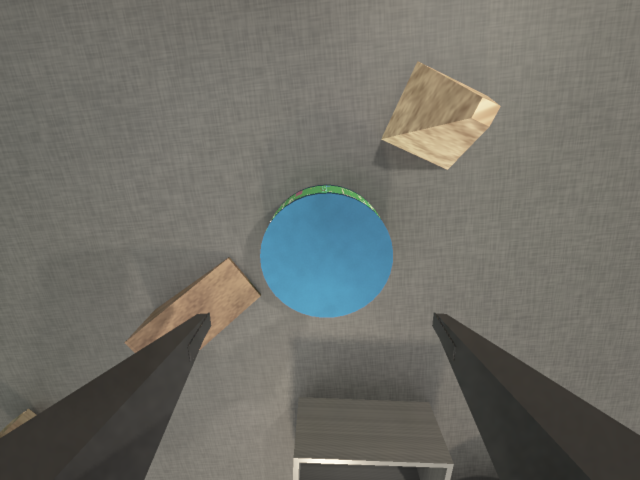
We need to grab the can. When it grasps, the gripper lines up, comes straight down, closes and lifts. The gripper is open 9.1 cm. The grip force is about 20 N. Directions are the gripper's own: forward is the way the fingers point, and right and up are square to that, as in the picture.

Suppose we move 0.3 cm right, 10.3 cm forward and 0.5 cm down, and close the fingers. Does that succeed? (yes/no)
yes

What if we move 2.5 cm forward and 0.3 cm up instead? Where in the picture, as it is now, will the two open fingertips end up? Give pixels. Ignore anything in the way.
(226, 286) and (416, 286)

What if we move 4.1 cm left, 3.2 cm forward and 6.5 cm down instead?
(167, 390) and (328, 390)
